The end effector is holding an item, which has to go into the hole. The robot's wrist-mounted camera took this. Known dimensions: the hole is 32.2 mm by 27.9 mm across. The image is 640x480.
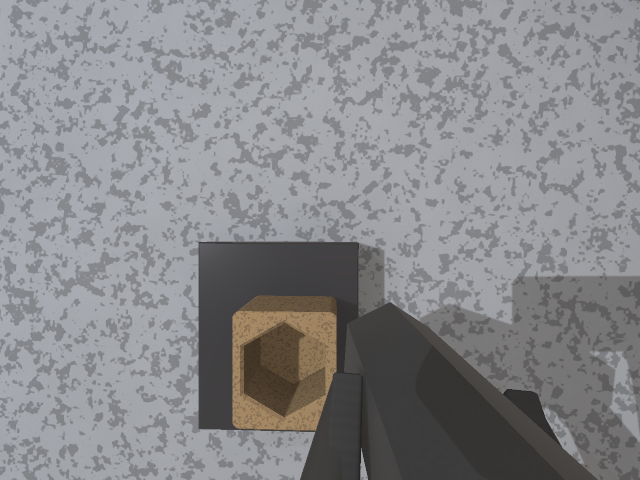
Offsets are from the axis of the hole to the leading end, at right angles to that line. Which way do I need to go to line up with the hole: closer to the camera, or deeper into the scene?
Deeper into the scene.
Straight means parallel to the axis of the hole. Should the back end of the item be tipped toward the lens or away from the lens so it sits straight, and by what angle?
Toward the lens, 2°
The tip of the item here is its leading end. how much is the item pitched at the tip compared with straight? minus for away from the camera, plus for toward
+2°
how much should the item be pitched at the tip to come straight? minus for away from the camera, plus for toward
-2°
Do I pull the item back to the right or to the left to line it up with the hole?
left
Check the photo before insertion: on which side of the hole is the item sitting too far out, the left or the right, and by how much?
The right, 33.7 mm
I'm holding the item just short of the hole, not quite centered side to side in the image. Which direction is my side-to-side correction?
Leftward.
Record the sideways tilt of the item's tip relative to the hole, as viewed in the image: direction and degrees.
Left, 4°
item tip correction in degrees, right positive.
4
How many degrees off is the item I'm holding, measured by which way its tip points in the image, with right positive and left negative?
-4°
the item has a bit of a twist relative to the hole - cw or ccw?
cw
